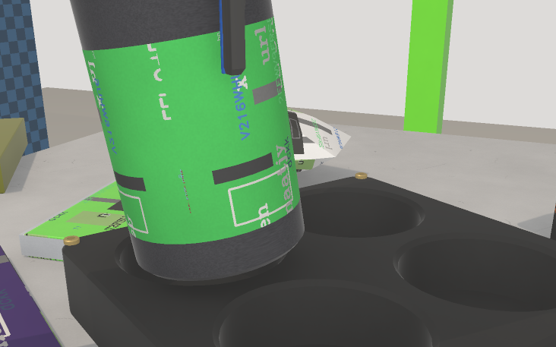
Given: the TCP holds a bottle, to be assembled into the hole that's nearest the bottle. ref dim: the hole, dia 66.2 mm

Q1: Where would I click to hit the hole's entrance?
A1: [202, 247]
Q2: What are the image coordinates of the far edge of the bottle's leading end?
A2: [219, 216]
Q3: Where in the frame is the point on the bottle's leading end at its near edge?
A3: [224, 277]
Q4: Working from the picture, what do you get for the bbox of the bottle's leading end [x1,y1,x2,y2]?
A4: [142, 213, 300, 280]
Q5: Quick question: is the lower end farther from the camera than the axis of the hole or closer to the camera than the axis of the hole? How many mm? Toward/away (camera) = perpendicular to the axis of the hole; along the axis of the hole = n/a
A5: 16.5 mm closer
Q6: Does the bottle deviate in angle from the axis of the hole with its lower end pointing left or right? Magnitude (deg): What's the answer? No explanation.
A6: 9° right
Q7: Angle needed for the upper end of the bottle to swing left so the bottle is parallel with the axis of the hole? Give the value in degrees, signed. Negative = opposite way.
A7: -9
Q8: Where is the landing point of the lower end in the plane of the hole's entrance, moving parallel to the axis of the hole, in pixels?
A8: [222, 263]
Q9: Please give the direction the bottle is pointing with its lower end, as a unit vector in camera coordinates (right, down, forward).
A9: [0.16, 0.92, 0.37]
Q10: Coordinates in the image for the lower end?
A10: [221, 243]
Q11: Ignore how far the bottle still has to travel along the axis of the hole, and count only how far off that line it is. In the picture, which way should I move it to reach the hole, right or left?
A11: left
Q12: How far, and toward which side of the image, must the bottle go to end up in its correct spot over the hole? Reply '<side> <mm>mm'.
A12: left 7.6mm
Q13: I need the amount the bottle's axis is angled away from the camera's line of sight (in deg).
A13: 68
